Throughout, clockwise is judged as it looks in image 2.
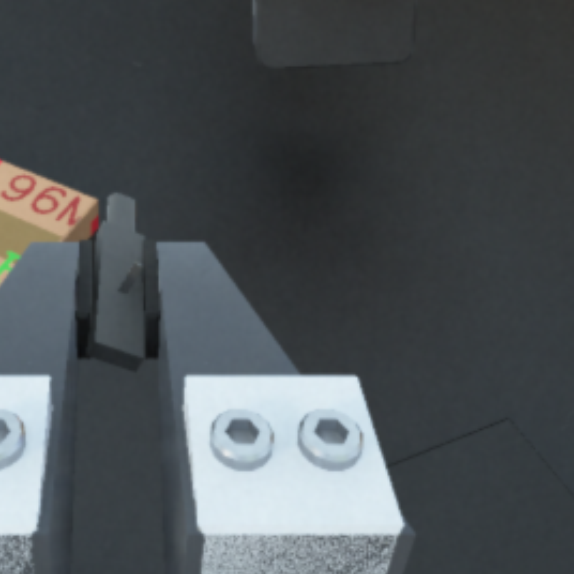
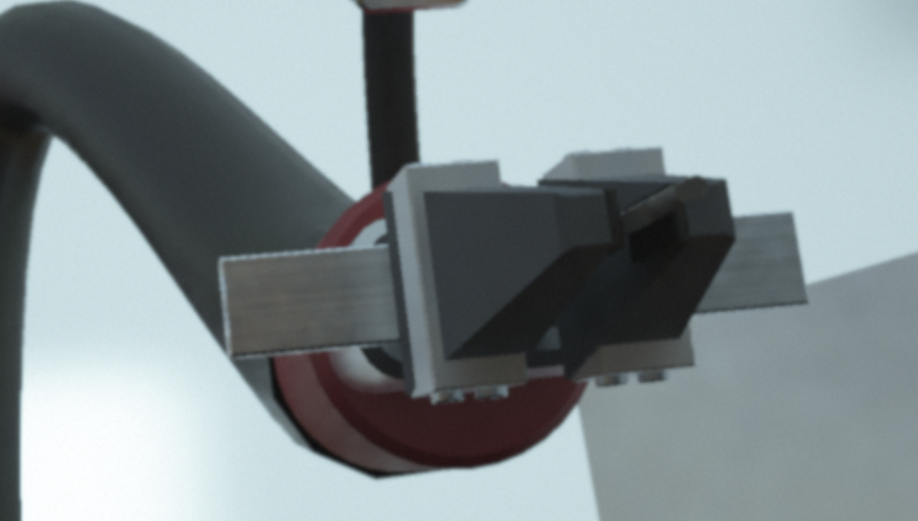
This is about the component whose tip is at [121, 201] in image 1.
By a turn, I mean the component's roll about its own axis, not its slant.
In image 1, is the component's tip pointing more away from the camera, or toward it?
away
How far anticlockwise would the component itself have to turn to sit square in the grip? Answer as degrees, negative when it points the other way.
-24
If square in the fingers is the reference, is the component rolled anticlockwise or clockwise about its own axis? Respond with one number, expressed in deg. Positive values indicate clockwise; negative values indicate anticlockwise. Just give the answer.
-24
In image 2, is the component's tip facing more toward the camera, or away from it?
toward
